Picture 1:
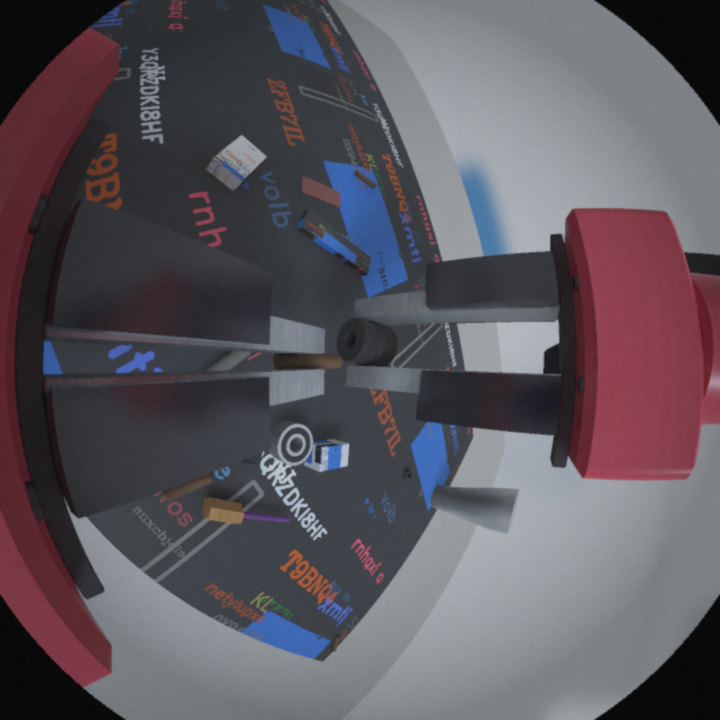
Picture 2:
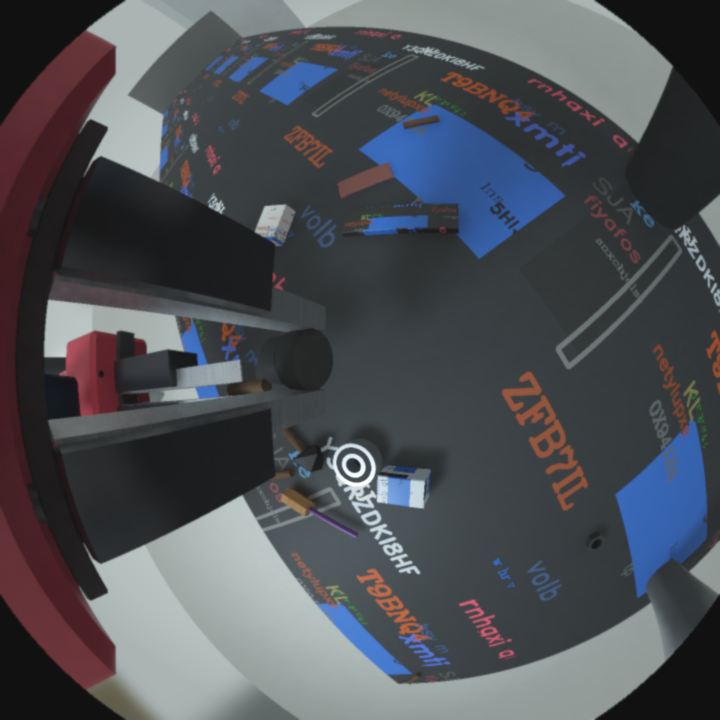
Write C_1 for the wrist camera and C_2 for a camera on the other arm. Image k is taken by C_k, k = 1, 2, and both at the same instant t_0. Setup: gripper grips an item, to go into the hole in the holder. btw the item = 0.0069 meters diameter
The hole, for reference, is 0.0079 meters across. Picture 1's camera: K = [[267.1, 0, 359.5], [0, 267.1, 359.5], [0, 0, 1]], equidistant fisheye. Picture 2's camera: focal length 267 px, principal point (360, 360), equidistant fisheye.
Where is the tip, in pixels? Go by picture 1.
(337, 361)

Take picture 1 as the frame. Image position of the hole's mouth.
(350, 339)

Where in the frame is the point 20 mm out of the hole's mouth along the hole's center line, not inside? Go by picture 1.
(317, 330)

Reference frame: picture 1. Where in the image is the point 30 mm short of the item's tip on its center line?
(280, 361)

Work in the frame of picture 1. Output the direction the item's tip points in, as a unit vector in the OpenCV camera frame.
[0.74, 0.00, 0.68]

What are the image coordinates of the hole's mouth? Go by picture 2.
(277, 360)

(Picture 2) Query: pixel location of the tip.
(266, 385)

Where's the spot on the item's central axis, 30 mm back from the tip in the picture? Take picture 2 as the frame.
(233, 389)

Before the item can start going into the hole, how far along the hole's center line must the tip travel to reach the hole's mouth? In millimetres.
6.9 mm

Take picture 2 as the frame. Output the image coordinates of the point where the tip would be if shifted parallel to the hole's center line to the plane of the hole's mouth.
(276, 386)

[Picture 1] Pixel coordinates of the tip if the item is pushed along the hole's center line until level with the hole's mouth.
(348, 363)

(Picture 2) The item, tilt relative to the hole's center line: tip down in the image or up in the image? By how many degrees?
up, 8°

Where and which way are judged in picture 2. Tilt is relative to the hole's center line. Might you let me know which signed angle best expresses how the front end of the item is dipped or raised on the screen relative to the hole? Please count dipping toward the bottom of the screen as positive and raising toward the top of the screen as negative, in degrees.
-8°

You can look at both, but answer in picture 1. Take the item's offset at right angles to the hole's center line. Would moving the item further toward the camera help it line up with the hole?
No

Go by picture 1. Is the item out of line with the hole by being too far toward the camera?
Yes
